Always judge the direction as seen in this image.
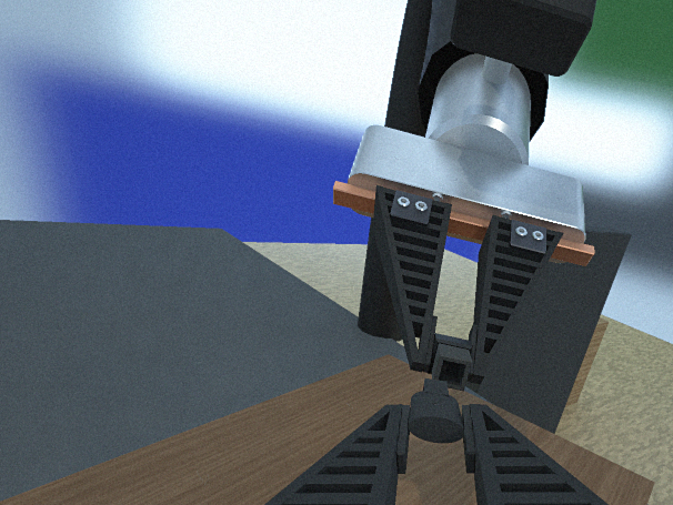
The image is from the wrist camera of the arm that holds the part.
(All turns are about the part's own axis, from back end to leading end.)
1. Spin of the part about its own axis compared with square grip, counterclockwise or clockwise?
Clockwise
